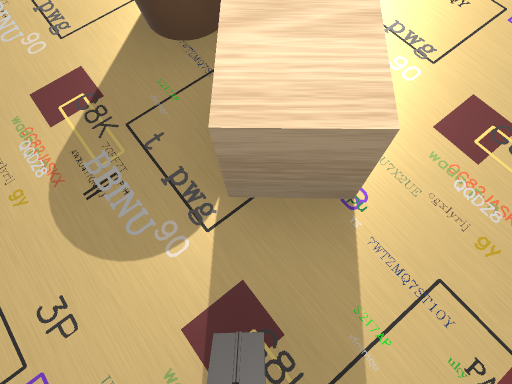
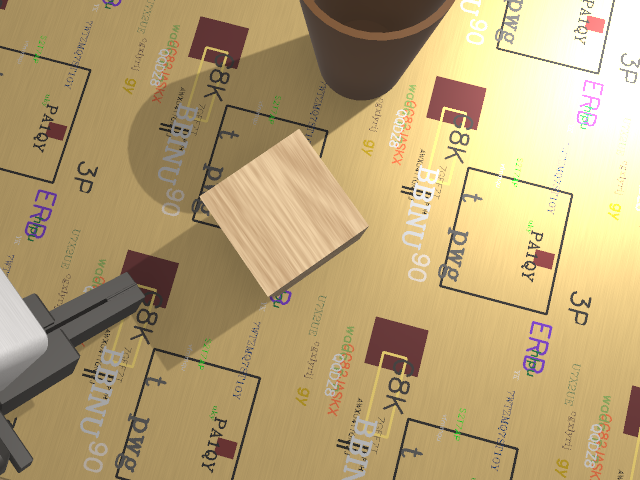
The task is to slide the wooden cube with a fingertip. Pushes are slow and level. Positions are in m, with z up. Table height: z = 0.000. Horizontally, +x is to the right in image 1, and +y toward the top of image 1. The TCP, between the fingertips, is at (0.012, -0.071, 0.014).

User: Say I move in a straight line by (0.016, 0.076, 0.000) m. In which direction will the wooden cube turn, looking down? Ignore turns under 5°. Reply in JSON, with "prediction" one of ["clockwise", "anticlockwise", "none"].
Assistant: {"prediction": "none"}
